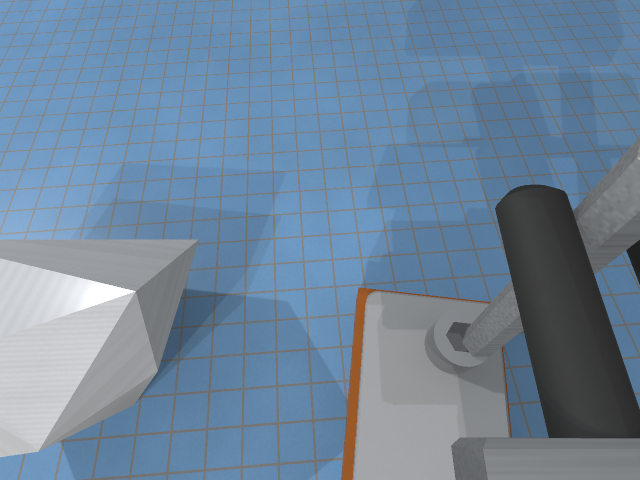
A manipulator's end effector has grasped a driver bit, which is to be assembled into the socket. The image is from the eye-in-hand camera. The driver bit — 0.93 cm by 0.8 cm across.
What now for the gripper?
Swing the driver bit's back end 3 deg down in the image, pivoting on its tip. Turn it 7 deg clockwise, as seen from its back end. Shift the driver bit 4 mm left and 2 mm up in the image. Then push it straight in.
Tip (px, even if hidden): (477, 342)
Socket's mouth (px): (463, 337)
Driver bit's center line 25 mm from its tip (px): (511, 311)
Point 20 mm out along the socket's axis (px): (488, 316)
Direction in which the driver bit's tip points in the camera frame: [0.03, 0.52, 0.85]
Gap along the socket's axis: 0 mm
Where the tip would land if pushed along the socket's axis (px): (477, 343)
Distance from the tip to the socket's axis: 4 mm
